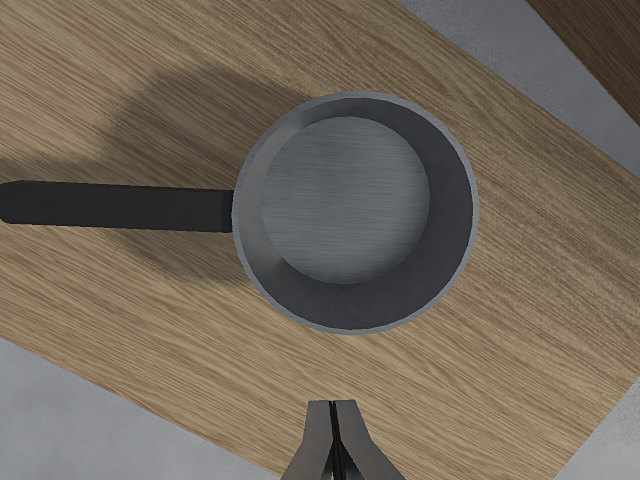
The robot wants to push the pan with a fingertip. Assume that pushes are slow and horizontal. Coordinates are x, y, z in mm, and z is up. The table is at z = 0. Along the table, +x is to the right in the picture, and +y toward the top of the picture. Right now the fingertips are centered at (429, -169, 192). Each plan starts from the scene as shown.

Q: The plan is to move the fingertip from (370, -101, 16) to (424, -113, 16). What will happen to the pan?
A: It slides, and turns clockwise by about 15° (seen from above).

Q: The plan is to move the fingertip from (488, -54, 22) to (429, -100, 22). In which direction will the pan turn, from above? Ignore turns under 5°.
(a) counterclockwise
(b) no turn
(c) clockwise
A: a

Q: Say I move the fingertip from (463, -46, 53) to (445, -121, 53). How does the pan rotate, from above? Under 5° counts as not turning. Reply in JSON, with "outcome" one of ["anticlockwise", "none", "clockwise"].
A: {"outcome": "none"}

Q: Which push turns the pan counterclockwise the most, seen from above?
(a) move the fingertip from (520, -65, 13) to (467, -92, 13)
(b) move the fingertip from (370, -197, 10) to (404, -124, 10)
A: (a)

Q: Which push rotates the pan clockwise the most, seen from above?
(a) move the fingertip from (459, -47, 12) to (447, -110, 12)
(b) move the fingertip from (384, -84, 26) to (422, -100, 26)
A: (b)
